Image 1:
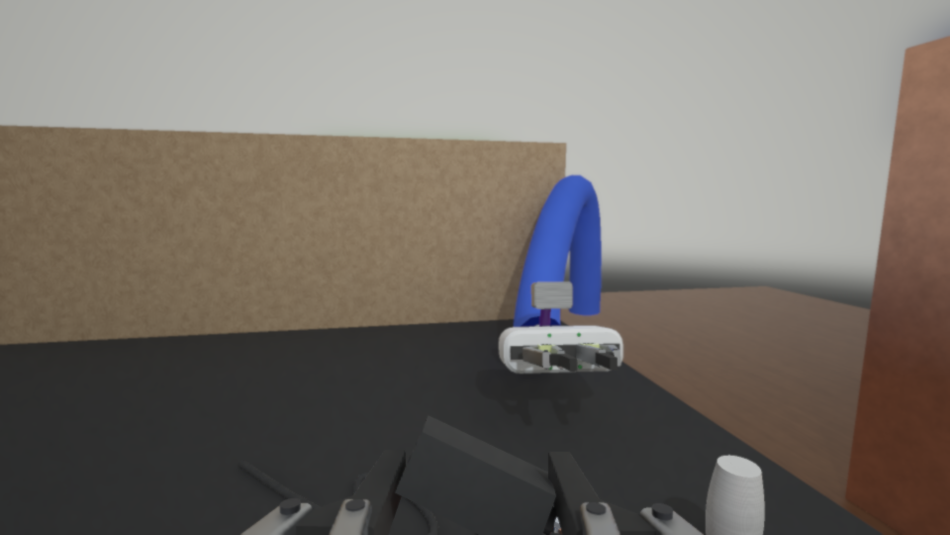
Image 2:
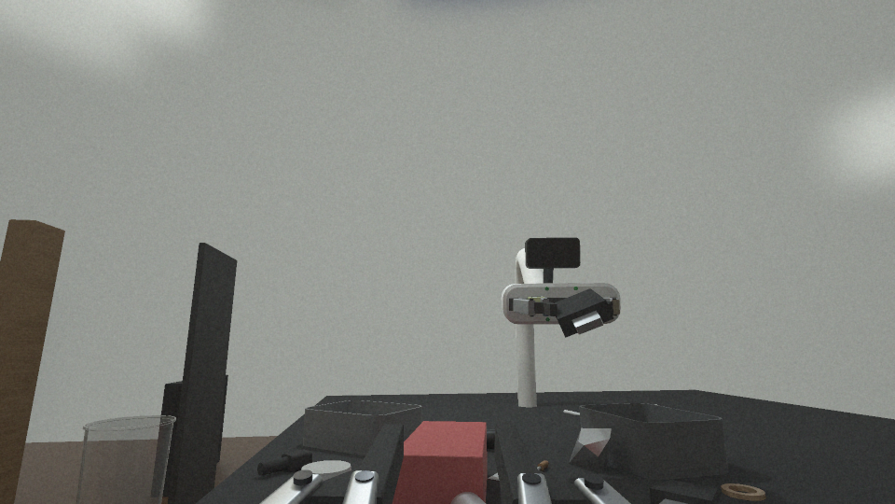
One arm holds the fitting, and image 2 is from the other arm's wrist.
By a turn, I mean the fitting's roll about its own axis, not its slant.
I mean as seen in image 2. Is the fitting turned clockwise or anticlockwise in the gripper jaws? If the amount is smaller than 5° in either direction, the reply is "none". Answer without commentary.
anticlockwise
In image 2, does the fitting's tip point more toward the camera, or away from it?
toward
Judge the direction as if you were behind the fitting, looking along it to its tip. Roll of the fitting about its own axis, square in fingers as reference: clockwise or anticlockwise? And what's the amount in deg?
23.3° clockwise
